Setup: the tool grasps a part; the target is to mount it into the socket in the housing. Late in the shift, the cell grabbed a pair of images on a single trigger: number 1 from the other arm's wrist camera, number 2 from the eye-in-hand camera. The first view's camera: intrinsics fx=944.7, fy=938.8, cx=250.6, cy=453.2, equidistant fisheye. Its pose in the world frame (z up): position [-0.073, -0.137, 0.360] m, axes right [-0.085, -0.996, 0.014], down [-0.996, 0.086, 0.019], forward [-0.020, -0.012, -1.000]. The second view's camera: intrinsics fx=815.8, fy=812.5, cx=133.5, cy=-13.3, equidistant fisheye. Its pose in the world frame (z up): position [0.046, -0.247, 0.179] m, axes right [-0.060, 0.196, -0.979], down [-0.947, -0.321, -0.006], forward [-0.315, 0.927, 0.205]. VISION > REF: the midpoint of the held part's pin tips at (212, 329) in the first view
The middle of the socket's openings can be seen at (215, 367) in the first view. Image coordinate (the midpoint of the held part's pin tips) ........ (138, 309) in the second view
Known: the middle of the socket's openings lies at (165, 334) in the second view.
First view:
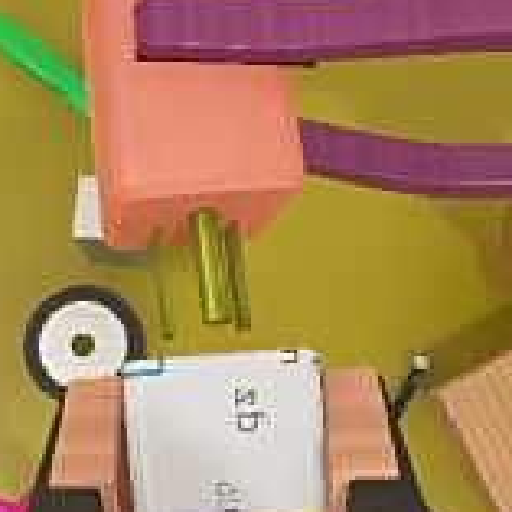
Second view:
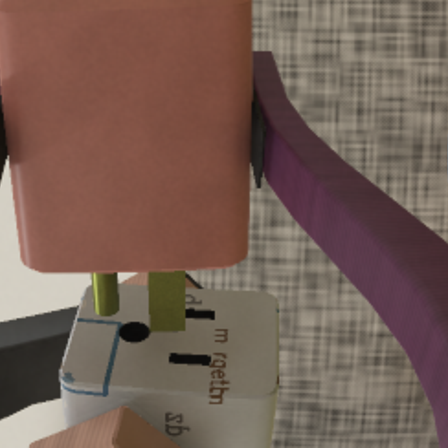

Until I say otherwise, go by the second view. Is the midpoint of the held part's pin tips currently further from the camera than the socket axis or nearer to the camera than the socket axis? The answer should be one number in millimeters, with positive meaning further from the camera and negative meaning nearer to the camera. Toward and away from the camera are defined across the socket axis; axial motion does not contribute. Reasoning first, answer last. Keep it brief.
The second view: tip at (138, 309), socket at (165, 334)
The first view: tip at (212, 329), socket at (215, 367)
Let g be the gap along the axis, d the offset away from the second view's camera, and s the offset to the right in the second view
s ≈ -4.9 mm
In the second view it looks 4.6 mm out along the axis: 0.73 g + 0.69 d + 0.01 s = 4.6
In the first view it looks 0.0 mm across the axis (right is positive): -0.99 d - 0.17 s = 0.0
Solving: g = 5.6 mm, d = 0.8 mm
Answer: 0.8
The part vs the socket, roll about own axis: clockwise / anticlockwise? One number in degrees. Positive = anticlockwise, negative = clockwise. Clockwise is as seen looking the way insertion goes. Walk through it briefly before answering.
Across its tip, its midline runs from (94, 310) to (183, 308)
Matched to the socket, that would run from (95, 307) to (183, 311)
So it's rolled about 8° anticlockwise
Answer: 8
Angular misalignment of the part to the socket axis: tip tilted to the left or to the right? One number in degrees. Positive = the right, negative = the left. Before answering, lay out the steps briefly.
Tip at (138, 309)
50 mm back along its center line: (127, 59)
If it were straight, that would be at (133, 65)
The difference has a component of 6.9 px to the left
At about 6.4 px/mm, that's 6.9 / 6.4 = 1.1 mm
Its tail end leans asin(1.1 / 50) = 1° that way, so its tip points to the right
Answer: 1
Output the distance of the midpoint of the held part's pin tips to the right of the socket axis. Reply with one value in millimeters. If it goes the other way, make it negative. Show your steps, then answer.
Tip at (138, 309), socket at (165, 334)
Gap along the axis ≈ 5.7 mm
Pushed straight in, it lands at (139, 331)
Its miss has a component of 26.2 px to the left
Scale that way ≈ 5.34 px/mm
Offset = 26.2 / 5.34 = 4.9 mm
Answer: -4.9
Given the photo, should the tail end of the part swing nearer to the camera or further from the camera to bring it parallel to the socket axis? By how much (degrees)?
nearer, 3°
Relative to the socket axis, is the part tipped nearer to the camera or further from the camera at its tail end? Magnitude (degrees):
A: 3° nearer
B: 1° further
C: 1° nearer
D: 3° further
D
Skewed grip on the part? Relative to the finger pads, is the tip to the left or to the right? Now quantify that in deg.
right, 2°
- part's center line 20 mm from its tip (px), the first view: (197, 212)
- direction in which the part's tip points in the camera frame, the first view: [0.13, 0.99, 0.01]
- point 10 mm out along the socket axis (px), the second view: (165, 295)
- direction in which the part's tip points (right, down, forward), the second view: [0.04, 0.96, 0.28]
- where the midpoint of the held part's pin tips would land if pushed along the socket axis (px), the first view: (215, 363)
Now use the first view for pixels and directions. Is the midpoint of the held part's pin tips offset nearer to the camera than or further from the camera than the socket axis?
nearer
